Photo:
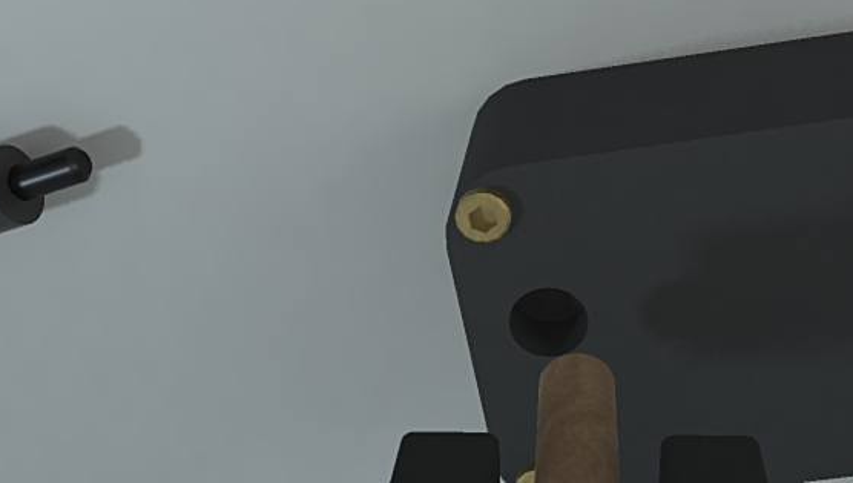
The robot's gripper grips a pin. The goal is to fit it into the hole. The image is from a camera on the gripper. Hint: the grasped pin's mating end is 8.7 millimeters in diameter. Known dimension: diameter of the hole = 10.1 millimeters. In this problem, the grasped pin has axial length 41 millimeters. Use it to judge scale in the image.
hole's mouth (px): (548, 322)
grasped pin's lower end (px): (576, 384)
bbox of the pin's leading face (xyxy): [539, 353, 614, 415]
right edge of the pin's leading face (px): (614, 385)
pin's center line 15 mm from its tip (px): (577, 477)
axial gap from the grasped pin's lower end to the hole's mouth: 13.2 mm
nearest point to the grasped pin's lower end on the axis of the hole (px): (544, 384)
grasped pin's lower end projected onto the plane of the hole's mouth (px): (577, 322)

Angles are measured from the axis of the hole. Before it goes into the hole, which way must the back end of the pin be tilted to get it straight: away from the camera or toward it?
The back end must be tilted 2° toward the camera.
